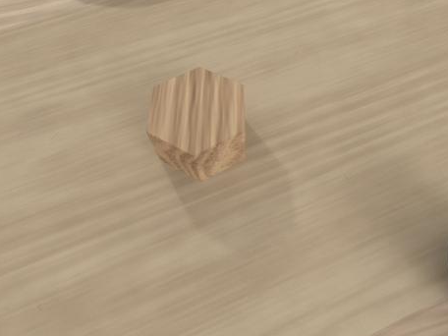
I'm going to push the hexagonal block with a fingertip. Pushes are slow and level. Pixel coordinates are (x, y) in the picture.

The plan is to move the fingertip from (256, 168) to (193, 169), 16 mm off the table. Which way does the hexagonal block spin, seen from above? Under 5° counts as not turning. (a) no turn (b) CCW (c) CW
c
